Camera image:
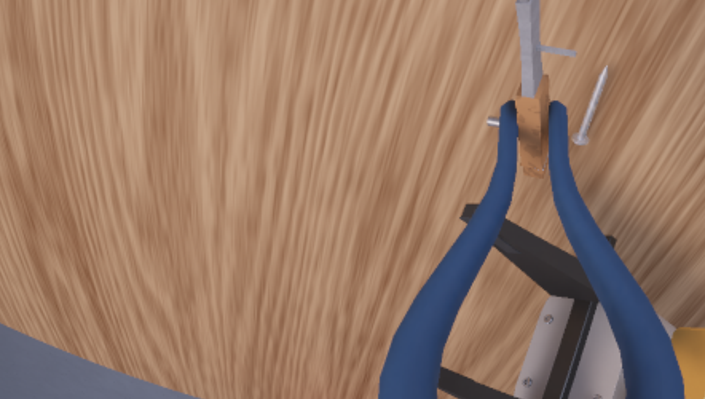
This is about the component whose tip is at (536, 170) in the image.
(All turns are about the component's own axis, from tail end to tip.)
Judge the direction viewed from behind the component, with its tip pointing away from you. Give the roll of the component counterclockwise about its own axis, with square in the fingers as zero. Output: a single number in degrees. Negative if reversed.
-15
